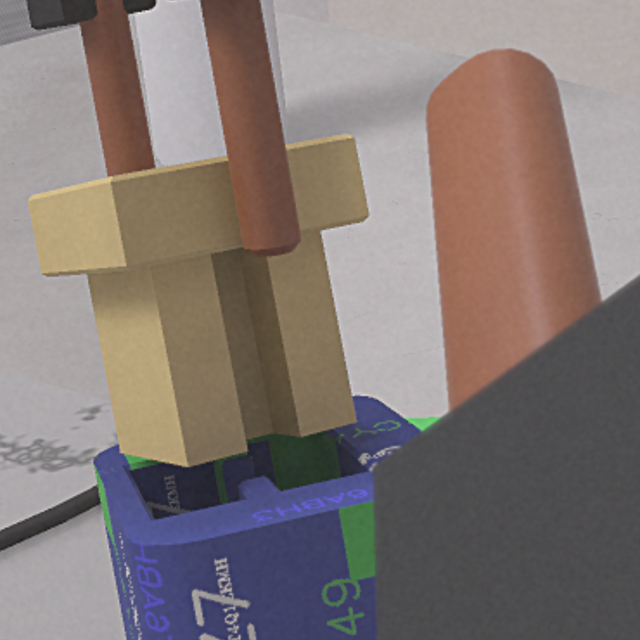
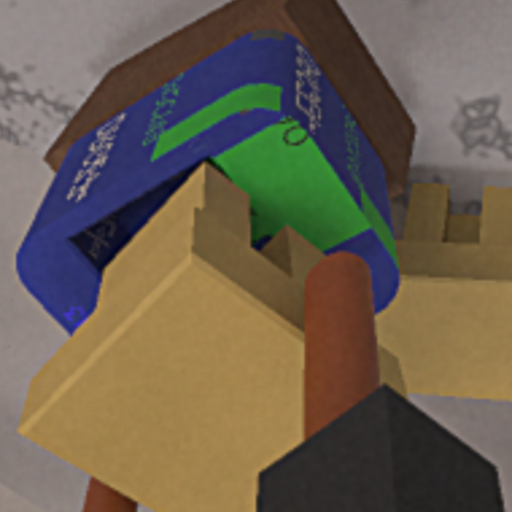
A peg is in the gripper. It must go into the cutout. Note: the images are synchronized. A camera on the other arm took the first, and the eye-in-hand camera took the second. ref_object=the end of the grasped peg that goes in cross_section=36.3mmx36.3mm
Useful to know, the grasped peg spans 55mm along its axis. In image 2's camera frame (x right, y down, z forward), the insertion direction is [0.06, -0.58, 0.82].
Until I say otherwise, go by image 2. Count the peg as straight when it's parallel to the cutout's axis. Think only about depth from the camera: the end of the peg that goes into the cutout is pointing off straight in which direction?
Away from the camera

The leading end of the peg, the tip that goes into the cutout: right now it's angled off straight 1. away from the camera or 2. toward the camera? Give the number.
1

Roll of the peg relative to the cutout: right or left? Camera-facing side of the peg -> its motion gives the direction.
Left

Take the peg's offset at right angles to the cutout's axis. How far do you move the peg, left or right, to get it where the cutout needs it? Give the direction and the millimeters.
5.8 mm left

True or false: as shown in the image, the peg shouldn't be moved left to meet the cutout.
False

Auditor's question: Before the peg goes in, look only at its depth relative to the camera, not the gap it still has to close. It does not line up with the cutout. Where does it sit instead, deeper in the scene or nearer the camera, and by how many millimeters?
Nearer the camera, 5.0 mm

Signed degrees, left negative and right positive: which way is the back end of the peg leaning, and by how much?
+4°

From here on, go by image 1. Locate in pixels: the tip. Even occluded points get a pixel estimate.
(235, 437)

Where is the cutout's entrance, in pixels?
(244, 467)

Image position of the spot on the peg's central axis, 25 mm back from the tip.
(212, 314)

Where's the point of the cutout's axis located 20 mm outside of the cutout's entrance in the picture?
(226, 367)

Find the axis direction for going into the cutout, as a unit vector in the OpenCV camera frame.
[0.17, 0.98, 0.09]

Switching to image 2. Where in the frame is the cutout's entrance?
(188, 265)

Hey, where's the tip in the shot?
(214, 262)

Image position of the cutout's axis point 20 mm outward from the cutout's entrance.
(178, 317)

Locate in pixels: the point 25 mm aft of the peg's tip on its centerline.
(213, 327)

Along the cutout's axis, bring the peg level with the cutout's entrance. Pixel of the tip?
(216, 252)

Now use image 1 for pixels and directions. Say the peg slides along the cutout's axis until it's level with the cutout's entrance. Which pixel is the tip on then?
(239, 457)
